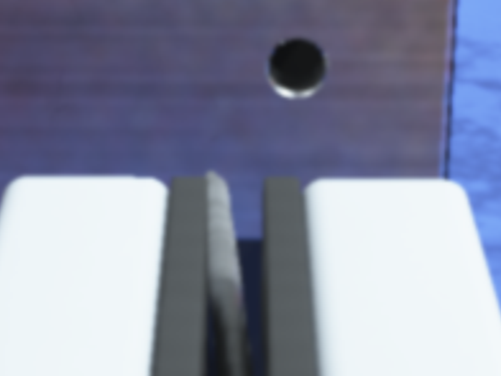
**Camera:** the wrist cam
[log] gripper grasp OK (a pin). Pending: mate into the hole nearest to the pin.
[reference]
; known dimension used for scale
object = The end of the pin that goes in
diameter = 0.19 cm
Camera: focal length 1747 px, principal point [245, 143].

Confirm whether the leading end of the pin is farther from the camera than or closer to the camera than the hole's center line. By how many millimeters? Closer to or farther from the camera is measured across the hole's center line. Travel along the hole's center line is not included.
Farther, 0.1 mm
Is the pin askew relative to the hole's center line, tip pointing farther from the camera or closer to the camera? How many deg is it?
Closer, 0.2°
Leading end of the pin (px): [210, 172]
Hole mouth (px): [297, 67]
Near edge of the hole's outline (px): [296, 39]
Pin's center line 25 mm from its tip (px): [233, 354]
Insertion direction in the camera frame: [0.00, -0.38, 0.92]
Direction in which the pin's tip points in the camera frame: [-0.07, -0.38, 0.92]
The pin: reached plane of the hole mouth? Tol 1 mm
No
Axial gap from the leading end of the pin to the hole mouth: 20.4 mm
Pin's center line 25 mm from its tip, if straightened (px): [203, 354]
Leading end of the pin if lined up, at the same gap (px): [306, 169]
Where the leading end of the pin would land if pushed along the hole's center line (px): [214, 69]
